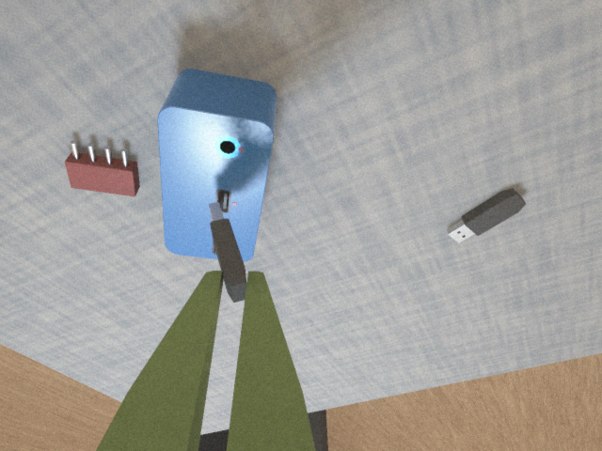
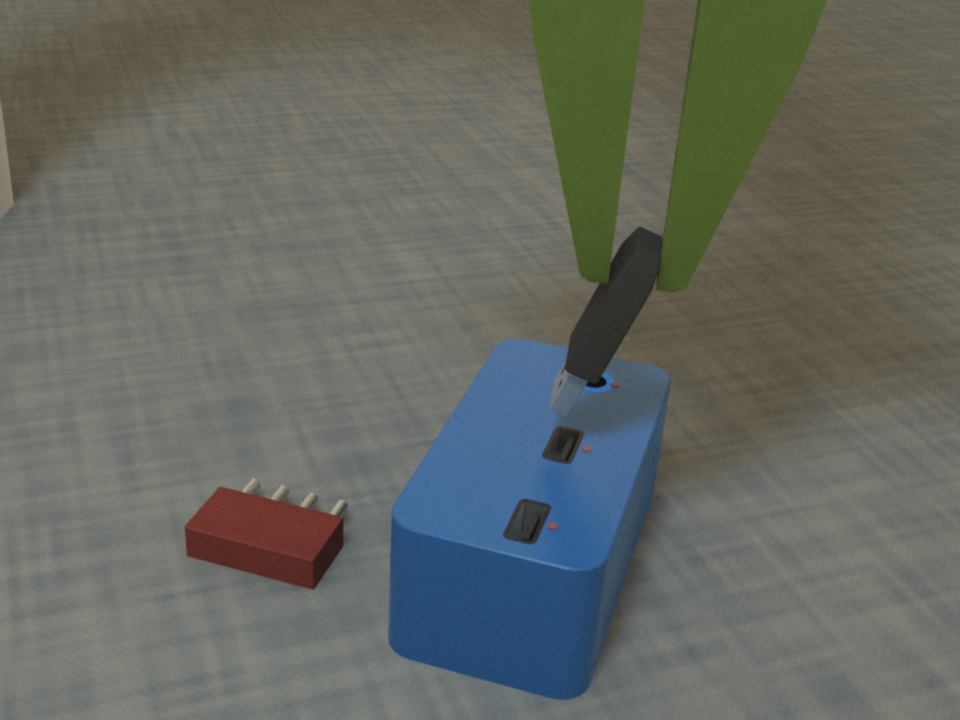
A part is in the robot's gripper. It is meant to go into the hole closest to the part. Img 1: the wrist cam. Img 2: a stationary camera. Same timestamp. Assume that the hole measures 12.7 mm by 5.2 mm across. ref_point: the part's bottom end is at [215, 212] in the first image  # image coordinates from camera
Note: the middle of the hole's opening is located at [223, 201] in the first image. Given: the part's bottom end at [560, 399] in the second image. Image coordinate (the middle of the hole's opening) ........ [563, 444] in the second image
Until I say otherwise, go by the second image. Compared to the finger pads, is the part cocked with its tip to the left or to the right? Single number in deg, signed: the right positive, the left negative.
-19
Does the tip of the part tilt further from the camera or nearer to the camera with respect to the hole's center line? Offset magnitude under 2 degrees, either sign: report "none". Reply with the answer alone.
further
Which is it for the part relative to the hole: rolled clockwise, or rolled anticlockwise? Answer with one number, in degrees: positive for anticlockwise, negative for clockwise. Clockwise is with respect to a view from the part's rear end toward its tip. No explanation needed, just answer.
9
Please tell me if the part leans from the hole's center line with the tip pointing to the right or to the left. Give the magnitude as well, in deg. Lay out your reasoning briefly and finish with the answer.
Tip at [560, 399]
30 mm back along its center line: [619, 297]
If it were straight, that would be at [573, 280]
The difference has a component of 47.6 px to the right
At about 4.71 px/mm, that's 47.6 / 4.71 = 10.1 mm
Its rear end leans asin(10.1 / 30) = 20° that way, so its tip points to the left
Answer: 20 degrees left
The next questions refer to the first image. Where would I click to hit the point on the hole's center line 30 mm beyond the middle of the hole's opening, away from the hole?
[213, 249]
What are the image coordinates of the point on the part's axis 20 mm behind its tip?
[225, 245]
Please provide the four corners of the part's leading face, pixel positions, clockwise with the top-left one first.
[208, 203], [218, 201], [221, 220], [211, 222]
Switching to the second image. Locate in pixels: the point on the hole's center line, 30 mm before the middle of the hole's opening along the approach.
[576, 329]
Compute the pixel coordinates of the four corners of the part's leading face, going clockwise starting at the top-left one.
[554, 380], [571, 388], [566, 418], [548, 410]
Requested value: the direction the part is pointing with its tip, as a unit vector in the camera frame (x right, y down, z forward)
[-0.38, 0.74, 0.55]
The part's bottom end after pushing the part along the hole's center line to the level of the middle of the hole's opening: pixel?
[556, 436]
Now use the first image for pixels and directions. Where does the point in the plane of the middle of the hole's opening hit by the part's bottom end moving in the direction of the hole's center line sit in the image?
[218, 197]
